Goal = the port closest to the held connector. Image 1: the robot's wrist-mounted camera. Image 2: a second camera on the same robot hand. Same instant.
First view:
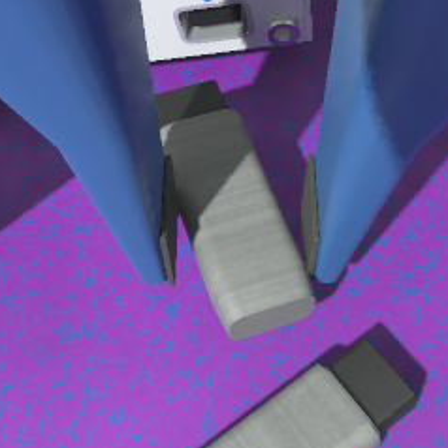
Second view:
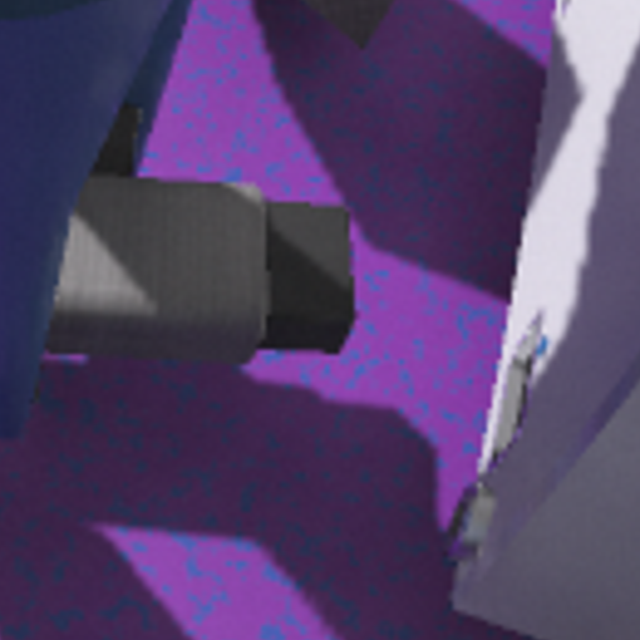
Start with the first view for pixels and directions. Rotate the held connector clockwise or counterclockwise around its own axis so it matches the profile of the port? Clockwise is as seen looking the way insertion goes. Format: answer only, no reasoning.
Counterclockwise
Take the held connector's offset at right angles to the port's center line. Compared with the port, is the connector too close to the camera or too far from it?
Too far
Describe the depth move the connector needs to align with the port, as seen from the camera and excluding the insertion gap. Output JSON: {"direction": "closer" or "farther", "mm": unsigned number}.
{"direction": "closer", "mm": 2}
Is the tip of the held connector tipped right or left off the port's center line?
Left
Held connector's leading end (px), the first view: (184, 99)
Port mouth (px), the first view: (214, 22)
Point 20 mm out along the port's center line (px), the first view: (213, 102)
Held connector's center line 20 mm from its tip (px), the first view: (218, 184)
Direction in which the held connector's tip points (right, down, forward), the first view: [-0.34, -0.84, 0.42]
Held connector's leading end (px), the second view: (343, 279)
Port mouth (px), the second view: (516, 390)
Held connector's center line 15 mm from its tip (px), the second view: (185, 270)
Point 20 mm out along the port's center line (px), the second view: (314, 315)
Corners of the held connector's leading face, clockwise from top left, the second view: (348, 201), (357, 322), (338, 358), (331, 241)
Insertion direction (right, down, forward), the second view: [0.93, 0.34, -0.16]
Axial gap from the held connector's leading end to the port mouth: 18 mm
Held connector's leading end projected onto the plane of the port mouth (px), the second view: (523, 346)
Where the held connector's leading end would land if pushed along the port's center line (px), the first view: (187, 27)
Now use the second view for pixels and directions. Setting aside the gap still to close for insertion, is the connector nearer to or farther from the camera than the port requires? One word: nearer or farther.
farther
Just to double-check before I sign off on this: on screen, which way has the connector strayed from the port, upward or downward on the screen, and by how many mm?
Upward, 4 mm
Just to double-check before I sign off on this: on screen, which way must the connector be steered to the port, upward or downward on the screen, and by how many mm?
Downward, 4 mm
